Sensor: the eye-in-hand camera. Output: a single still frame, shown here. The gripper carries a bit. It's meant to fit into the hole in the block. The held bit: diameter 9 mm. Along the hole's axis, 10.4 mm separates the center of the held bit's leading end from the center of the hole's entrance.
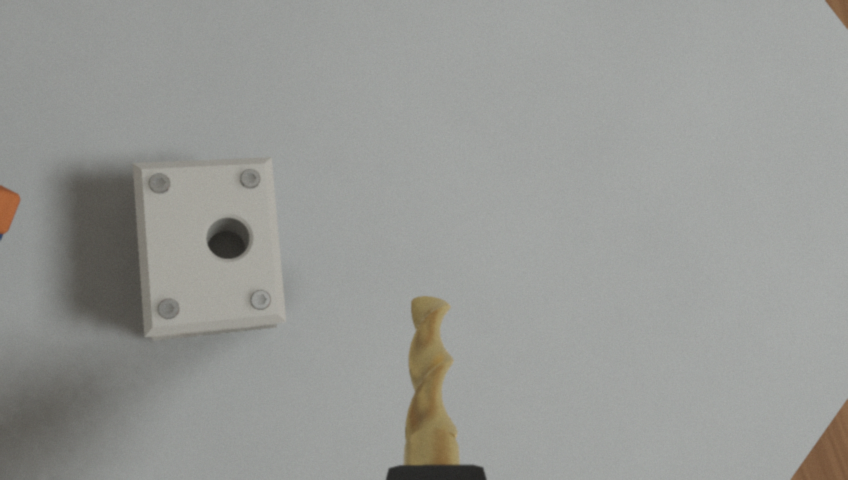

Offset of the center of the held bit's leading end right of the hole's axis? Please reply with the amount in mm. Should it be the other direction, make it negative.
44.7
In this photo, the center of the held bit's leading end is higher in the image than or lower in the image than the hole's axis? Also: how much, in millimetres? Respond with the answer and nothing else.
14.9 mm lower
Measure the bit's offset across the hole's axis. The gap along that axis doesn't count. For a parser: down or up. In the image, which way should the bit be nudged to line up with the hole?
up
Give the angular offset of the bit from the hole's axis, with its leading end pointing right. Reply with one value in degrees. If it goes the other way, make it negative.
14
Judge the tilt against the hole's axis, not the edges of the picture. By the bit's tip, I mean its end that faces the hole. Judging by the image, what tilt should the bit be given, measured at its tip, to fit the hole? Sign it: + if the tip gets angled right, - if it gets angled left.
-14°
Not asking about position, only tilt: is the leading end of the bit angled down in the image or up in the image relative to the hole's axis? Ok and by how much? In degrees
30° up
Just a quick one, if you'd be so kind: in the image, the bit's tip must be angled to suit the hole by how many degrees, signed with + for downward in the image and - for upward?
+30°
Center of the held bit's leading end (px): [430, 304]
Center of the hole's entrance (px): [228, 237]
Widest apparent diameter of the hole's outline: 44 px
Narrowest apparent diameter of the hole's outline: 42 px
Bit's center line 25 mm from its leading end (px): [431, 363]
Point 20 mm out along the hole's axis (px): [230, 224]
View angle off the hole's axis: 8°
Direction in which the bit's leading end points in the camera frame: [0.00, -0.38, 0.93]
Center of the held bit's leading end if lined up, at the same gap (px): [229, 231]
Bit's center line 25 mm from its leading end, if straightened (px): [467, 298]
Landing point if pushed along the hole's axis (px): [418, 306]
